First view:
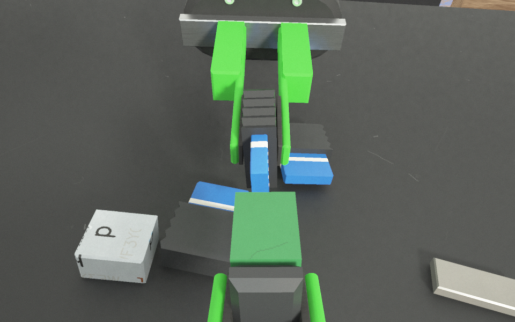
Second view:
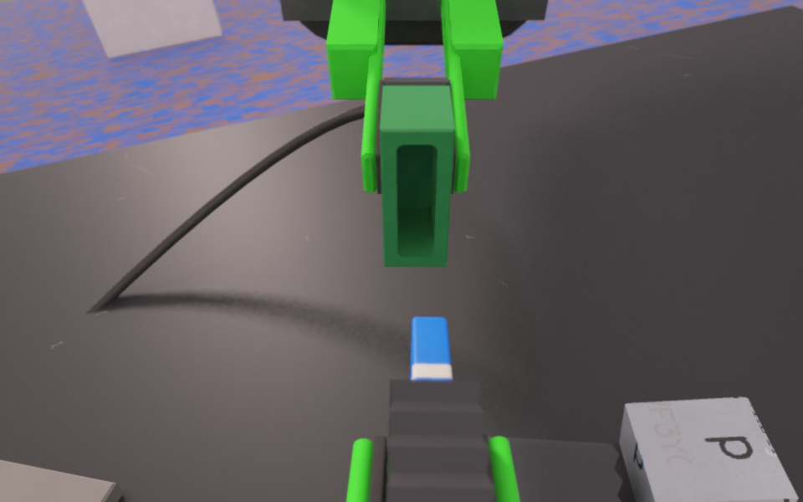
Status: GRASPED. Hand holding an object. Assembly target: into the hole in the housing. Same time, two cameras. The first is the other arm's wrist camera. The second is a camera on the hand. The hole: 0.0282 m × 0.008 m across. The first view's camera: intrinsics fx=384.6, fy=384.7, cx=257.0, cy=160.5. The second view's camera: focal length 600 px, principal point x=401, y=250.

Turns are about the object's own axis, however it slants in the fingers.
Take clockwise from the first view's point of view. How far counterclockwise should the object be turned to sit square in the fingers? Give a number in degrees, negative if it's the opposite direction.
-4
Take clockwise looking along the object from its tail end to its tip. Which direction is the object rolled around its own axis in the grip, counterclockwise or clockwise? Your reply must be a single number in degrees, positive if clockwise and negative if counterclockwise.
4
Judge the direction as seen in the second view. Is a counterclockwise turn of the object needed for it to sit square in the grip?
Yes
